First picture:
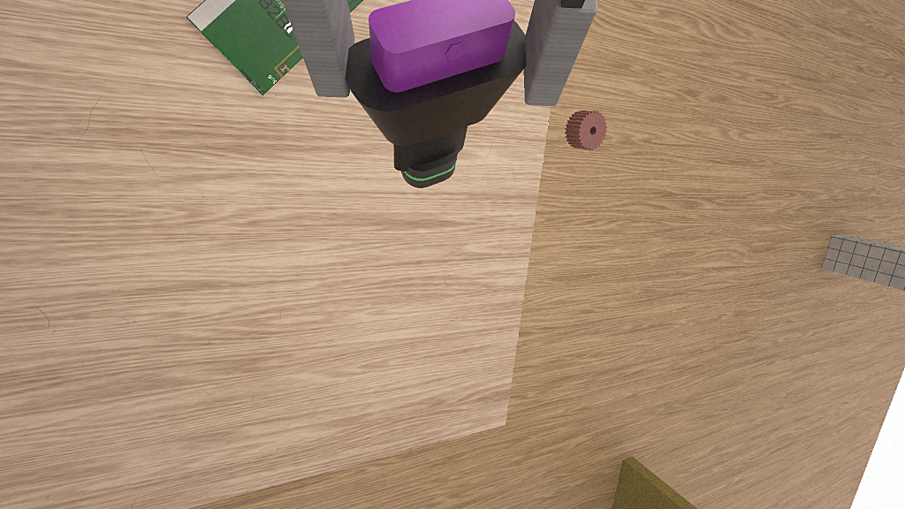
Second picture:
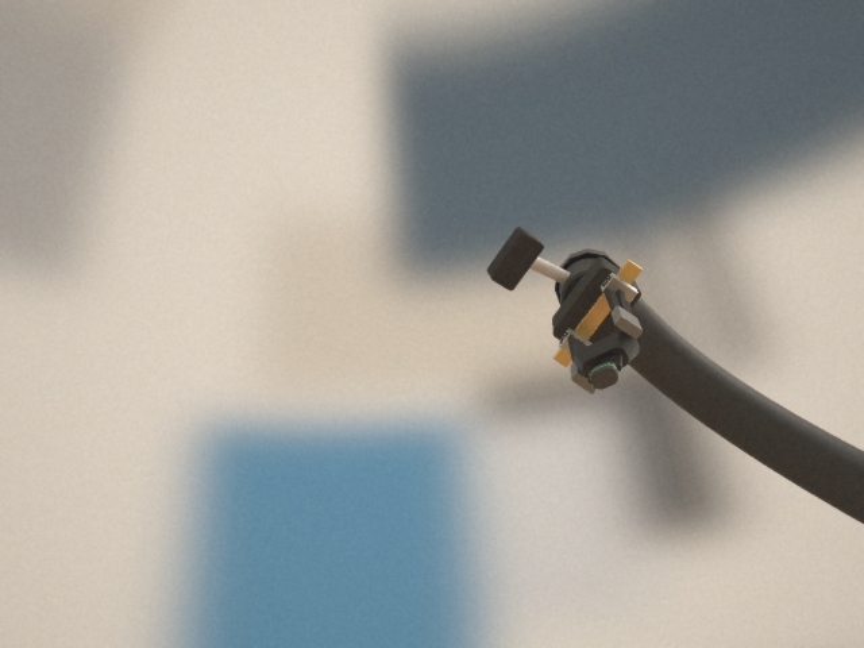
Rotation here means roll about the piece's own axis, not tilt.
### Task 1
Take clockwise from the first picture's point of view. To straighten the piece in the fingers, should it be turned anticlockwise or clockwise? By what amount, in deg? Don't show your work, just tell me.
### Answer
27° clockwise
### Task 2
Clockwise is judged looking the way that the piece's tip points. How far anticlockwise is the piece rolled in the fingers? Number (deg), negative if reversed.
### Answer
27
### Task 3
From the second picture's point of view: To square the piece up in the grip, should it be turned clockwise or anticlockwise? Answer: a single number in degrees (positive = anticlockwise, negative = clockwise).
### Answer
27
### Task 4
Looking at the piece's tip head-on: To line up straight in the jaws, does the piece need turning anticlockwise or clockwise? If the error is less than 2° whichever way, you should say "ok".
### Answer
anticlockwise
